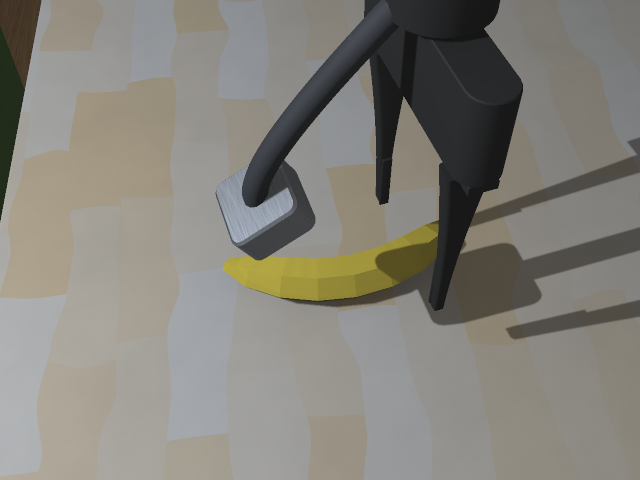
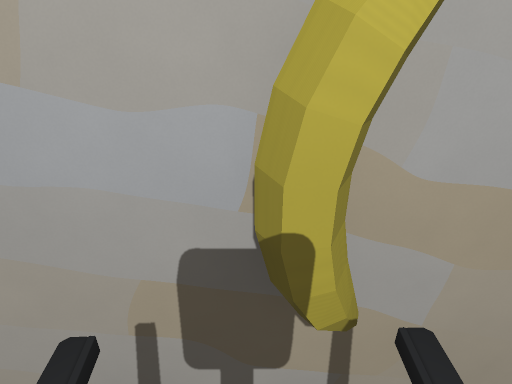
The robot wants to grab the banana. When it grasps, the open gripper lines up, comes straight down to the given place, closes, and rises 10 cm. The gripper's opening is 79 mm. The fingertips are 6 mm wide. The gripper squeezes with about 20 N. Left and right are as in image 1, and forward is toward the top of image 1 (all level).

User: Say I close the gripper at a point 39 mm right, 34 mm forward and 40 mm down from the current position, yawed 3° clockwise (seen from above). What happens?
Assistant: A finger catches its edge, and pushes it aside.
